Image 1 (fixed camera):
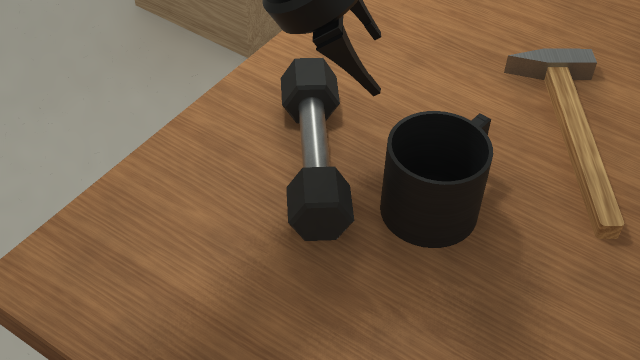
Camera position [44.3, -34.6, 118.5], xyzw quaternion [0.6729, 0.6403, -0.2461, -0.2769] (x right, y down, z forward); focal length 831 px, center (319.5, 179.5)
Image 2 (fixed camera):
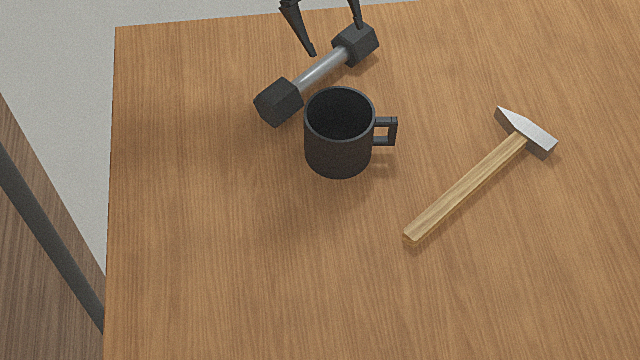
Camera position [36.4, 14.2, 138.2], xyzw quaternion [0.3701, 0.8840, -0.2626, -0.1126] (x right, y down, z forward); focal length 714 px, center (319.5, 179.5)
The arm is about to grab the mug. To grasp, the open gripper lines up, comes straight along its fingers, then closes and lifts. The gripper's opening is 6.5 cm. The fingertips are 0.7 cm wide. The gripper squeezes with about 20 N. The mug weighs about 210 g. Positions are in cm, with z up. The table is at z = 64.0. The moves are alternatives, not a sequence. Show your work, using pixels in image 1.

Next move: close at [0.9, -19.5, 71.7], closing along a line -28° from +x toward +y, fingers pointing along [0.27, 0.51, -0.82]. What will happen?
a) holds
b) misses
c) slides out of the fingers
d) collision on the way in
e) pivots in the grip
Open fingertips: [454, 211] and [479, 156]
Their height above the table: 7.7 cm
Way in: clear.
The fingers overlap it by 0.3 cm from their tips.
They meet a corner or a slope.
That's too steep for friction to hold.
Answer: c

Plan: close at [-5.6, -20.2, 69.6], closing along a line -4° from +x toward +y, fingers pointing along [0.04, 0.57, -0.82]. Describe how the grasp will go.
Open fingertips: [444, 172] and [437, 118]
Their height above the table: 5.6 cm
Way in: clear.
The fingers overlap it by 2.6 cm from their tips.
Width at the pads: 0.4 cm
Once gripped, the pads press on it about 5° from head-on.
Weight: about 210 g
Center of mass: [437, 181]
The pads can hold that.
Answer: It's held firmly, and lifts cleanly.

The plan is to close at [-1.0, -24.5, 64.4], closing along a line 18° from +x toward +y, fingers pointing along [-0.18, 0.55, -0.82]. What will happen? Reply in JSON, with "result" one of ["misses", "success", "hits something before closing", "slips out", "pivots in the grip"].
Open fingertips: [376, 200] and [408, 255]
Their height above the table: 0.4 cm
Way in: a finger hits the dumbbell at [335, 167].
Answer: {"result": "hits something before closing"}

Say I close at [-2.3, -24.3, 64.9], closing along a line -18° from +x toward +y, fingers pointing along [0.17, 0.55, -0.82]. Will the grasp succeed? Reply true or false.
Open fingertips: [386, 240] and [400, 185]
Their height above the table: 0.9 cm
Way in: a finger hits the mug at [389, 165].
Answer: false
